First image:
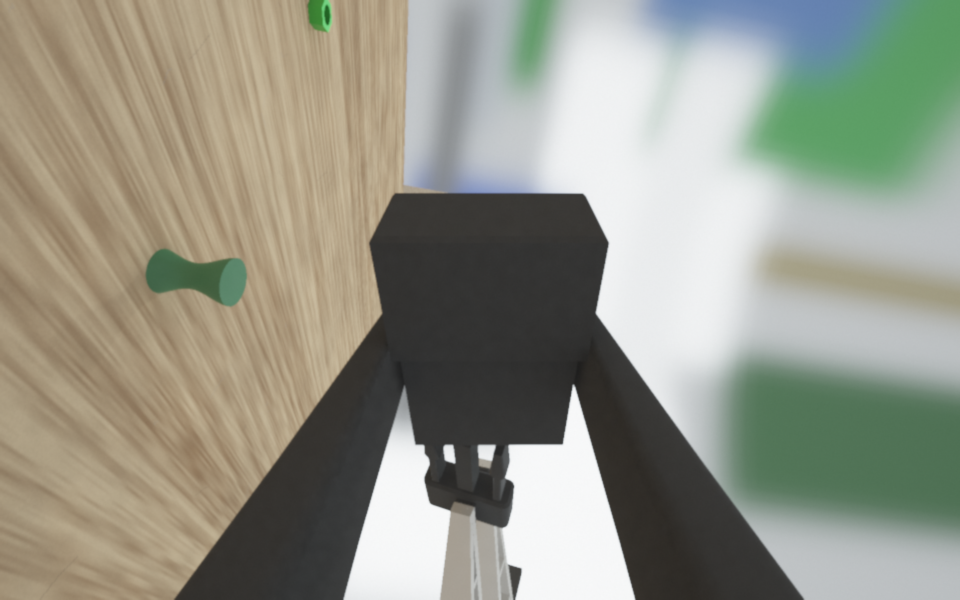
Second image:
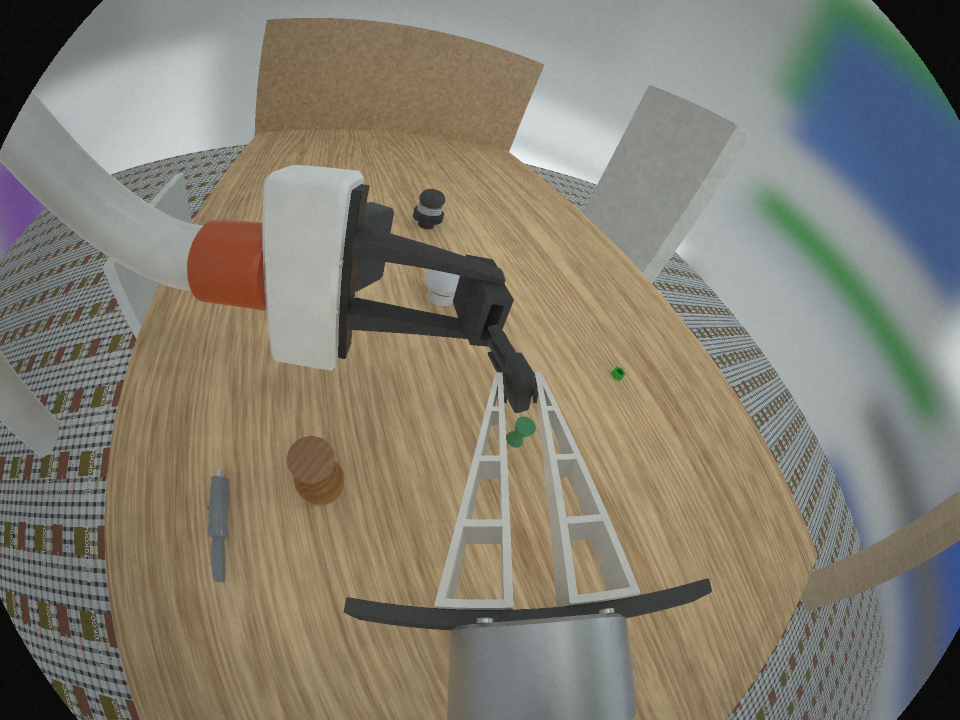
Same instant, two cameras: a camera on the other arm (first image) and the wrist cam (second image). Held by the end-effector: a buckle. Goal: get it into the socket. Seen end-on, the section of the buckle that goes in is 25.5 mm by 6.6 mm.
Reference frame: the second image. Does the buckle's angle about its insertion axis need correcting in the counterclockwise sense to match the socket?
No.
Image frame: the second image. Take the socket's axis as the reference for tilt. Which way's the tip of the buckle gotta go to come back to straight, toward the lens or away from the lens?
Away
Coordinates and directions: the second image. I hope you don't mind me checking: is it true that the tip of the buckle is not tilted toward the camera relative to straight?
No
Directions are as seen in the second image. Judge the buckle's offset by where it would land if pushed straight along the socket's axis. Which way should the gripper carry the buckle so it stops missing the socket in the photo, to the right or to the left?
It should carry it to the right.
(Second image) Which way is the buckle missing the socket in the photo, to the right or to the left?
It's missing it to the left.
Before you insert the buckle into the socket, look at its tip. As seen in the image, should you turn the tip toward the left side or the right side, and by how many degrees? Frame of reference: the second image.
The right side, 5 degrees
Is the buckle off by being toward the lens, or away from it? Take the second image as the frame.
Away from the lens, 5.9 mm.
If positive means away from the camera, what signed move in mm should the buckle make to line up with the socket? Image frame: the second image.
-5.9 mm
